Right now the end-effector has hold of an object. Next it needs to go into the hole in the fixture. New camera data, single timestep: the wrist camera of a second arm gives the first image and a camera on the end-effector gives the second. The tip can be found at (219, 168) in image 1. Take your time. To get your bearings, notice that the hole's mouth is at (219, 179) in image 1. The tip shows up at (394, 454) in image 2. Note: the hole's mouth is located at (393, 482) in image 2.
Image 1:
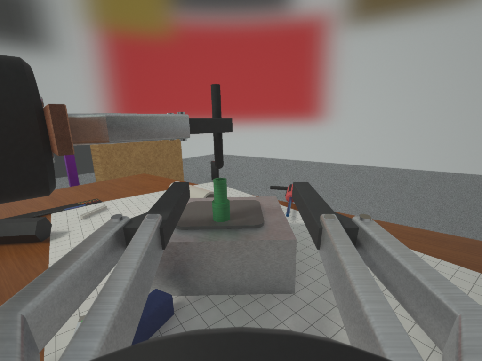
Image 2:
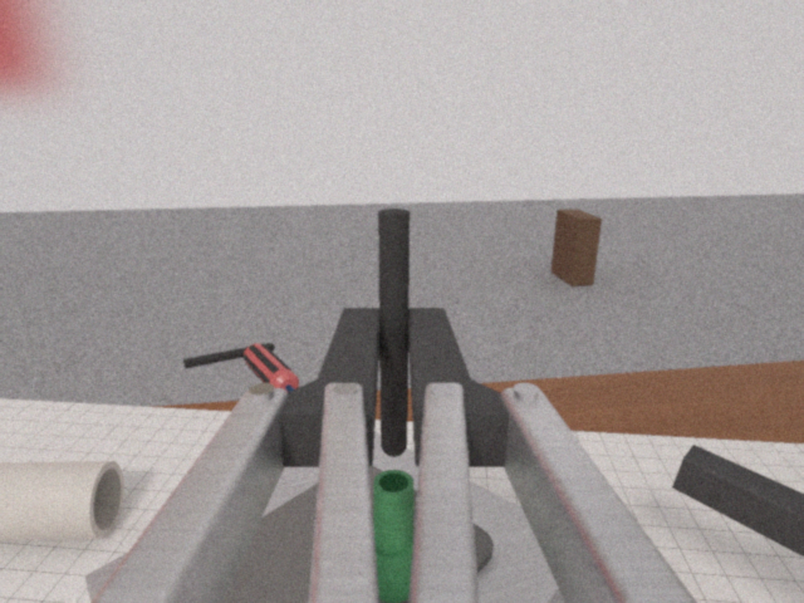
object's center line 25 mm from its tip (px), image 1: (218, 139)
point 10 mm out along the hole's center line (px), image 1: (219, 168)
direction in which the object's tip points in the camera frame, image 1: [0.03, 0.97, 0.22]
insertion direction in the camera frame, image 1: [0.02, 0.97, 0.23]
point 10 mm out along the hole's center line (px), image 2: (393, 452)
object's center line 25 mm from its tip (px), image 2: (394, 375)
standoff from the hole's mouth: 9 mm
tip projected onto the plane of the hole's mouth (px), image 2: (393, 482)
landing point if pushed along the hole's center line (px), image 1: (219, 179)
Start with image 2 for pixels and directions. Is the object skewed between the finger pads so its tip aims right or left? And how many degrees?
0°
